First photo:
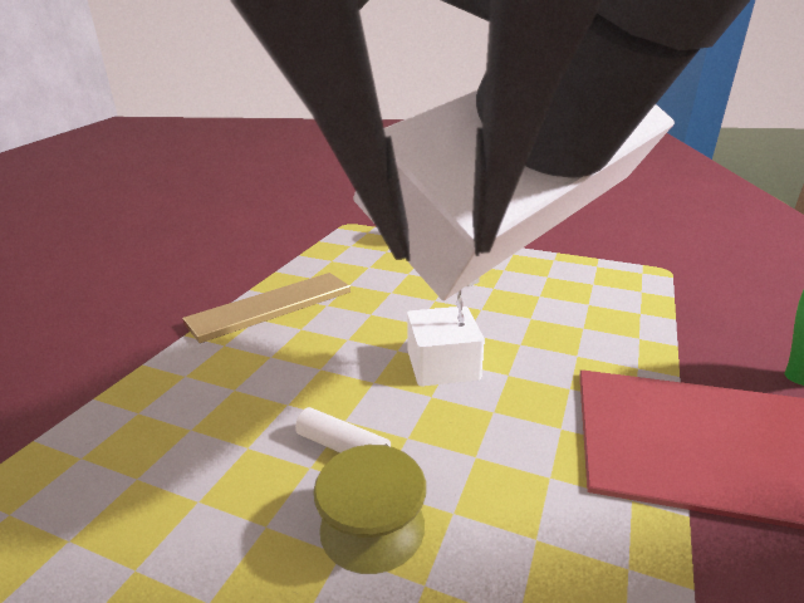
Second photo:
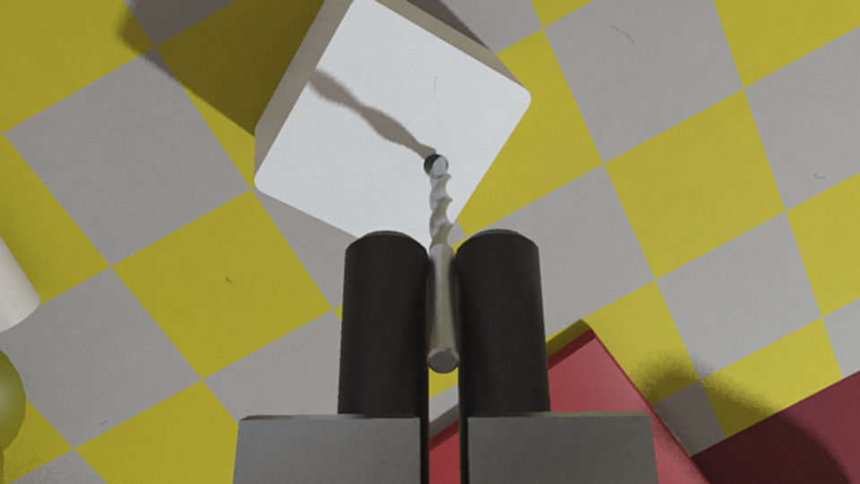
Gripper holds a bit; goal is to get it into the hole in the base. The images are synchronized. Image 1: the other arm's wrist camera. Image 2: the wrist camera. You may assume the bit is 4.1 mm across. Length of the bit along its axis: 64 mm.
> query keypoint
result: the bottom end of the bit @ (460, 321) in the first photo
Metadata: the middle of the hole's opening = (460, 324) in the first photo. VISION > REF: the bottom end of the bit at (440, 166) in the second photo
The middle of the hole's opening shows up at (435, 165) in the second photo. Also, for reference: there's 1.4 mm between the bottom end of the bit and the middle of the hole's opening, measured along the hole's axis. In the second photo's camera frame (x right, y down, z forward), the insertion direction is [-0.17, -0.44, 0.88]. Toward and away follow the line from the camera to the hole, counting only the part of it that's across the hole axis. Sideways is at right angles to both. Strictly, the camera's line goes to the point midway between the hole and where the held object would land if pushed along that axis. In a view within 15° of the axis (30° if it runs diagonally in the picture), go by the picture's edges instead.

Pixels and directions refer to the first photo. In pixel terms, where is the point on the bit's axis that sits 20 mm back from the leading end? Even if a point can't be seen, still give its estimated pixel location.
(458, 293)
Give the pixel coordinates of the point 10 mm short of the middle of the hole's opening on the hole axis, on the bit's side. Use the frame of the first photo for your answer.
(461, 309)
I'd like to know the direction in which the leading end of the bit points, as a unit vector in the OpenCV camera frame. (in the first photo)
[0.13, 0.80, 0.59]
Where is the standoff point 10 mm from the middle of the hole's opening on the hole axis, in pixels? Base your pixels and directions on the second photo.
(444, 185)
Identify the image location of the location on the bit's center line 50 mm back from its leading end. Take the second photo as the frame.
(442, 303)
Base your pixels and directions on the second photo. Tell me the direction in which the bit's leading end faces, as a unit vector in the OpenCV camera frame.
[0.01, -0.45, 0.89]
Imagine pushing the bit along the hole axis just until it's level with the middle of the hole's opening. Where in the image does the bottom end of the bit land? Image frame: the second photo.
(439, 163)
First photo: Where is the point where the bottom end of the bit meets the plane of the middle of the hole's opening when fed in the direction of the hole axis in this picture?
(460, 323)
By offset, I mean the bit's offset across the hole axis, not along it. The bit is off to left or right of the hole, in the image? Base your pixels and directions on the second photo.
Right
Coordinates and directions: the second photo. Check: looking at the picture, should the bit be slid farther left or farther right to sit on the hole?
Farther left
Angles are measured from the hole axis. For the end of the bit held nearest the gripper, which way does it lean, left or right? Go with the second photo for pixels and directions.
left
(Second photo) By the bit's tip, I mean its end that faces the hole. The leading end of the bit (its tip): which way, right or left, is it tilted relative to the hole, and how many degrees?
Right, 9°
